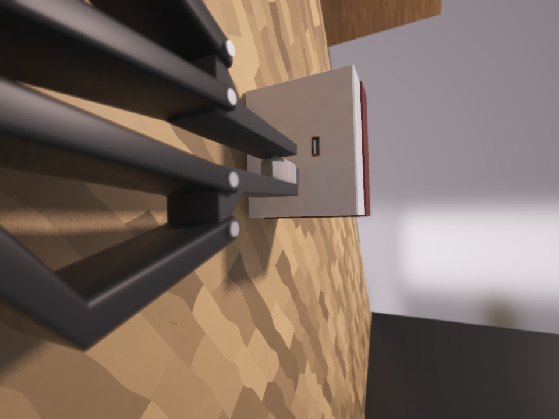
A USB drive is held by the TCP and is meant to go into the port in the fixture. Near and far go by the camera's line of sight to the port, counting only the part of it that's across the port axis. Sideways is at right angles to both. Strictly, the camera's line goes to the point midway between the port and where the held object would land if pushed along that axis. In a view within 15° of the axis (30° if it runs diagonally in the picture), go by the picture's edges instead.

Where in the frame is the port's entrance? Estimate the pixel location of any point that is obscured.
x=315, y=146
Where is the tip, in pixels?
x=295, y=177
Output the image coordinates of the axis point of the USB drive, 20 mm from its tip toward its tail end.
x=282, y=173
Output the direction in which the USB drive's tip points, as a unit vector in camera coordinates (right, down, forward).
[0.42, 0.01, 0.91]
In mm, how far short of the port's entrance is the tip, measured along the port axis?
10.1 mm
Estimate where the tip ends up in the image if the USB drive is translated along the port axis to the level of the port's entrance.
x=301, y=179
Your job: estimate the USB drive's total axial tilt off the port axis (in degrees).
0
